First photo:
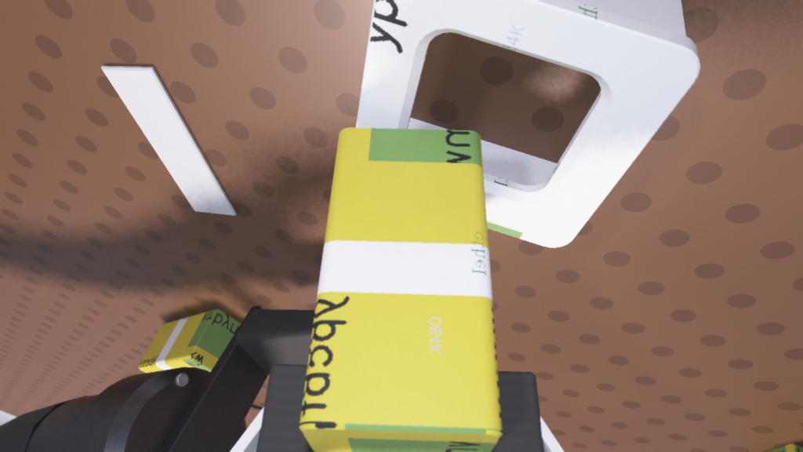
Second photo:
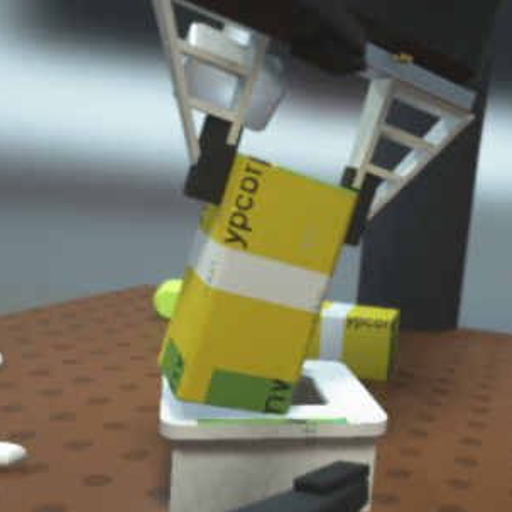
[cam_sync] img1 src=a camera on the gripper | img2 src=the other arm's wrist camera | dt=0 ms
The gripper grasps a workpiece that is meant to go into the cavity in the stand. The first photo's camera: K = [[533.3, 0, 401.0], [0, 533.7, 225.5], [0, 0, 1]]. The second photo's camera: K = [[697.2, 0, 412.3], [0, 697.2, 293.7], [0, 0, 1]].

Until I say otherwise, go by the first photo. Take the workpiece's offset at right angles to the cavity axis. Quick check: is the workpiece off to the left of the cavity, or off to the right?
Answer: It's off to the left.
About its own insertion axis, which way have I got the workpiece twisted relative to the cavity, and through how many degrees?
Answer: Counterclockwise, through 10 degrees.
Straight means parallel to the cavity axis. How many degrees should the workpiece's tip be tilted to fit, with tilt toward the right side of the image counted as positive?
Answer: 13°
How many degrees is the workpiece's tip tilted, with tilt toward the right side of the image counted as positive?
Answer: -13°
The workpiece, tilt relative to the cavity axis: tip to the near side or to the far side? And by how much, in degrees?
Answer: near side, 2 degrees
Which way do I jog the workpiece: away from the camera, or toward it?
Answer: toward
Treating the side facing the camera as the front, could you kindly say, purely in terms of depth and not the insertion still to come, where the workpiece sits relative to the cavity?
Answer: Behind it
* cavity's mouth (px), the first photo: [491, 127]
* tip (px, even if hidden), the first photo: [409, 173]
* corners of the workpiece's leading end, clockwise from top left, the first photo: [340, 127], [479, 130], [465, 212], [351, 209]
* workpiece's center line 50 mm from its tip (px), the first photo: [402, 375]
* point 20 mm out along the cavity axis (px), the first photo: [476, 192]
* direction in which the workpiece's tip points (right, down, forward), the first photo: [0.03, -0.82, 0.57]
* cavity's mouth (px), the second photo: [265, 384]
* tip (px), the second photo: [221, 388]
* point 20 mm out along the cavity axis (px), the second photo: [269, 322]
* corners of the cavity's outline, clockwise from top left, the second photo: [202, 368], [312, 369], [334, 403], [206, 403]
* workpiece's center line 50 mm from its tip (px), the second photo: [274, 219]
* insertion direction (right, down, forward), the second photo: [-0.10, 0.98, 0.15]
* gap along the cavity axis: 4.3 mm
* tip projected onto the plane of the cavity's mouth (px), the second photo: [220, 402]
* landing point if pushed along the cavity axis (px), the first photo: [413, 161]
